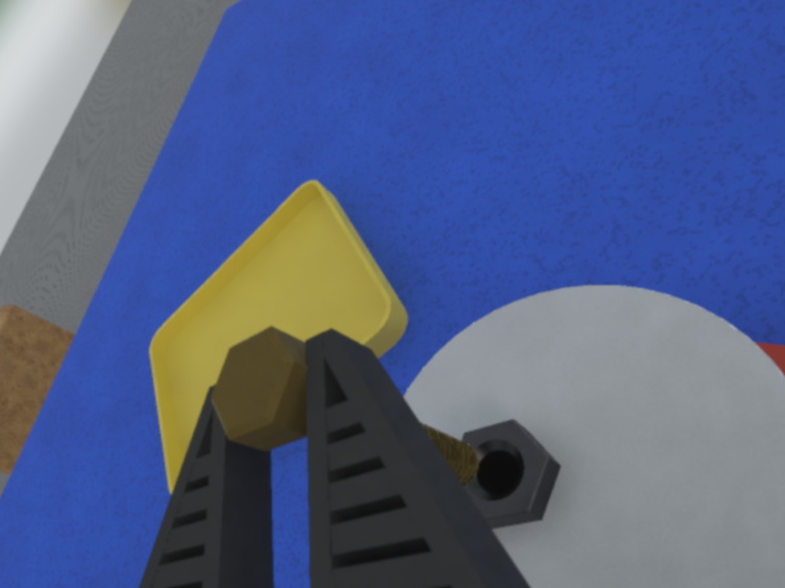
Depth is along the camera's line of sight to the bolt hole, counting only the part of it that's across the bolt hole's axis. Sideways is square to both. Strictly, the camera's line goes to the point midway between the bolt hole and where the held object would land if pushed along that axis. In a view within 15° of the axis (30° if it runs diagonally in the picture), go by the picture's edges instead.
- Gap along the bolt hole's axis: 22 mm

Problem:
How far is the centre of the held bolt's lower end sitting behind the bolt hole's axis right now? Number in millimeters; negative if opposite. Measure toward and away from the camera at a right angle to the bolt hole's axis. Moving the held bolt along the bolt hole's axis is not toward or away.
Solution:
-6

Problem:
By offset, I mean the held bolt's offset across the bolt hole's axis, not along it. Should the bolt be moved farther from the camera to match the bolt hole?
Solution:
Yes

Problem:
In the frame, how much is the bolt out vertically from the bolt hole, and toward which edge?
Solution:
3 mm, toward the bottom edge

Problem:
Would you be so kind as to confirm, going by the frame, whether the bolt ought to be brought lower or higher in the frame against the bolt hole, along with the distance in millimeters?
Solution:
Higher, 3 mm
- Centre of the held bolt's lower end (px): x=458, y=465
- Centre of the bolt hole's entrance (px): x=493, y=469
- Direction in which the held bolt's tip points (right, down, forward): [0.69, 0.33, 0.64]

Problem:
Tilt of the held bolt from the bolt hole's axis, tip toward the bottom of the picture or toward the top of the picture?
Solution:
Up
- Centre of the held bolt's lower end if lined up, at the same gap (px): x=445, y=439
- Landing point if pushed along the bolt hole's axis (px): x=506, y=493
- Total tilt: 5°
